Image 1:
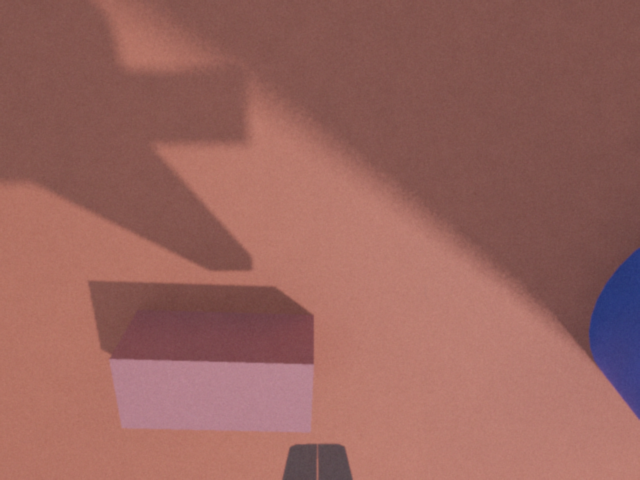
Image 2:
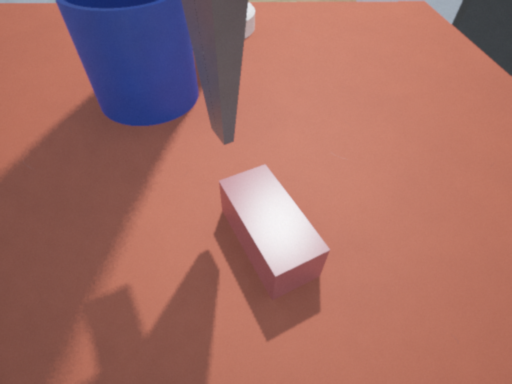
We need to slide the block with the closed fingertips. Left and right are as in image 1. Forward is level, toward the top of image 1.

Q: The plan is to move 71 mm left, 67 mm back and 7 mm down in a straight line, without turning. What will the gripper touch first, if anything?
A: Nothing
